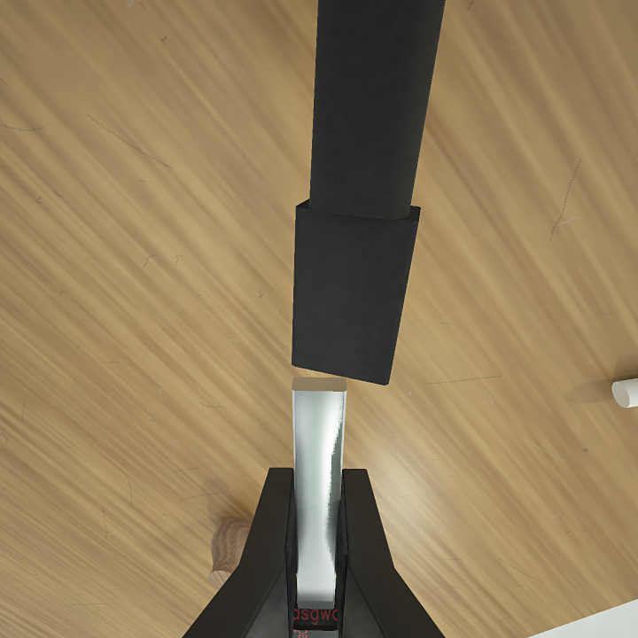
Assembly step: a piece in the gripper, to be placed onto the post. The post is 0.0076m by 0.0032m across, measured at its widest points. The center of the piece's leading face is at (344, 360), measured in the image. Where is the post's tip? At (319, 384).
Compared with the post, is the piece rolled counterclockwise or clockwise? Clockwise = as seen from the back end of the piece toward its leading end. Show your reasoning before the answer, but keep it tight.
Across its leading end, its midline runs from (299, 351) to (391, 369)
Matched to the post, that would run from (297, 357) to (390, 362)
So it's rolled about 15° clockwise
Answer: clockwise
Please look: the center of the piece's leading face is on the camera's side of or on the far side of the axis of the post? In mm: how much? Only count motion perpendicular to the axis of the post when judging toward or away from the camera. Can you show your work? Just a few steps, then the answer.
Leading end at (344, 360), post at (319, 384)
Gap along the axis ≈ 5.3 mm
Pushed straight on, it lands at (342, 393)
Its miss has a component of 8.0 px towards the camera
Scale that way ≈ 4.51 px/mm
Offset = 8.0 / 4.51 = 1.8 mm
Answer: camera's side, 1.8 mm
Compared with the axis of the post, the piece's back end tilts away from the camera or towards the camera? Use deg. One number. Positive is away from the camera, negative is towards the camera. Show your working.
If it were straight, the piece would be seen about 57° from end-on
It's seen about 56° from end-on
Its back end leans 57 - 56 = 1° towards the camera, so its leading end points away from the camera
Answer: -1
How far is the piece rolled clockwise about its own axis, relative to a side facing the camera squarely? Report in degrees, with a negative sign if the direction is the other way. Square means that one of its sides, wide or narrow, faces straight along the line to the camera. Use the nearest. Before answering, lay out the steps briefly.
Across its leading end, its midline runs from (299, 351) to (391, 369)
Square to the camera, that would run from (298, 354) to (391, 365)
So it's rolled about 8° clockwise
Answer: 8
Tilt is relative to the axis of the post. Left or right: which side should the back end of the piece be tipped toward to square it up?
Left
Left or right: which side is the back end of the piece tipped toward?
Right
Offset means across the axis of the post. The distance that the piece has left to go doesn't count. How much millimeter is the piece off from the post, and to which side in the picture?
3.2 mm to the right
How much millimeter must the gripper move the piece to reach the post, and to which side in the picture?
3.2 mm to the left
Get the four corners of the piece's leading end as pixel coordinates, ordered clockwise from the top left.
(308, 337), (393, 353), (388, 388), (290, 367)
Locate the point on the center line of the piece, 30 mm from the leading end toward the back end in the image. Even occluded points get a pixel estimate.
(373, 87)
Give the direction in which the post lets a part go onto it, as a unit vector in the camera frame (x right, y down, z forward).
[-0.01, 0.89, 0.46]
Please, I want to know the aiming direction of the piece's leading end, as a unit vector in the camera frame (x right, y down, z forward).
[-0.06, 0.88, 0.47]
